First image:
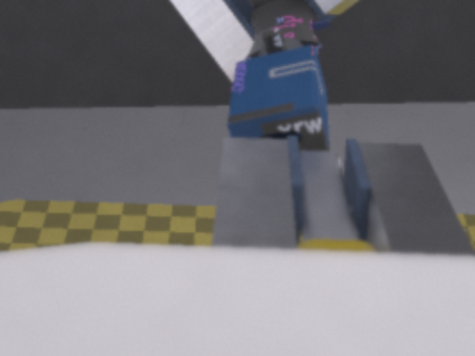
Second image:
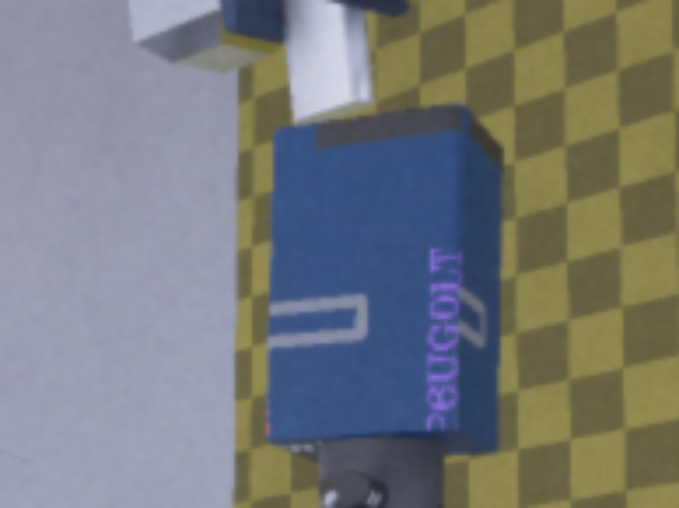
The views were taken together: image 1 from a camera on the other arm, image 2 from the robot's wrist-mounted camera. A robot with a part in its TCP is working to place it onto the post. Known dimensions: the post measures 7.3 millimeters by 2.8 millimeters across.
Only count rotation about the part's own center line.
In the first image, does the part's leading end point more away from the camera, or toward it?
toward

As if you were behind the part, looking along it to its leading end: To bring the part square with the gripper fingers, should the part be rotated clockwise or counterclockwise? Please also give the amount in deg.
clockwise, 25°

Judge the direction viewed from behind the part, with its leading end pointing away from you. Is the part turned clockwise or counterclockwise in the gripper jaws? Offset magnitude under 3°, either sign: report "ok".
counterclockwise

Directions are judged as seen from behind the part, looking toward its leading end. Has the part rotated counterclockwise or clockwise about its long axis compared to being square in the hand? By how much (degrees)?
counterclockwise, 25°
